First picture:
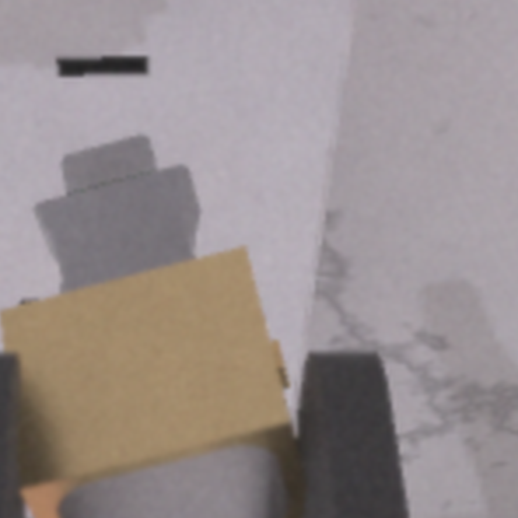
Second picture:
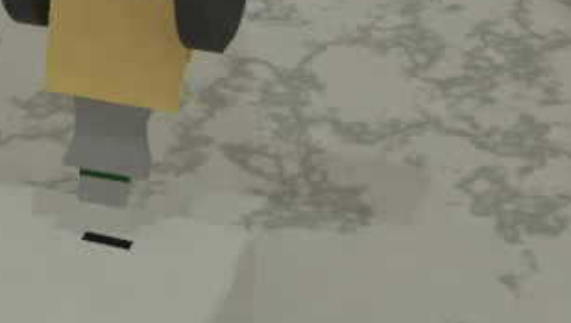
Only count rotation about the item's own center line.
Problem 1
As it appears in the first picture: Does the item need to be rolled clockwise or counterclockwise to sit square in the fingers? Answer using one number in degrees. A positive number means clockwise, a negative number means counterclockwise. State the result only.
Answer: 13
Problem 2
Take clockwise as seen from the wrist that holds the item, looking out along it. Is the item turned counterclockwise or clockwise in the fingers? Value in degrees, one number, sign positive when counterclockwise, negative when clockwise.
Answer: 13
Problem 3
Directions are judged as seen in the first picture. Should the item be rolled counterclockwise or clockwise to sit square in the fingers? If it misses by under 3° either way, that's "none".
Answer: Clockwise
